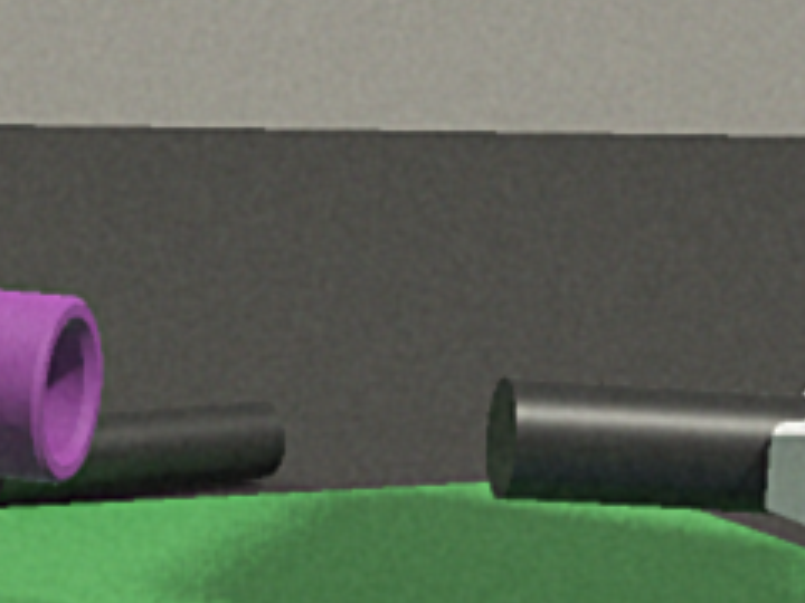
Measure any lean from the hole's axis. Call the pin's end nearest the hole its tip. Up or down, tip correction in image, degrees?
Up 2°
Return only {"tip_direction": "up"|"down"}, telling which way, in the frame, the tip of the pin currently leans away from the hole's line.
{"tip_direction": "down"}
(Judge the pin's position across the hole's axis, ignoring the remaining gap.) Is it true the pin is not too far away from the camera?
No
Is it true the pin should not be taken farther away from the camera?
Yes
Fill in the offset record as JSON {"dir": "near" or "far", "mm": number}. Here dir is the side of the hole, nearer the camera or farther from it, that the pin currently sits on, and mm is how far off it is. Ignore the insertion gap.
{"dir": "far", "mm": 3.3}
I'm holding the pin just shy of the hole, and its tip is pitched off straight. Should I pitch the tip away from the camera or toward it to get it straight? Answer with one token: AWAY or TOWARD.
AWAY
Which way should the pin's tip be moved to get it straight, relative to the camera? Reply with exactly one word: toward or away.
away
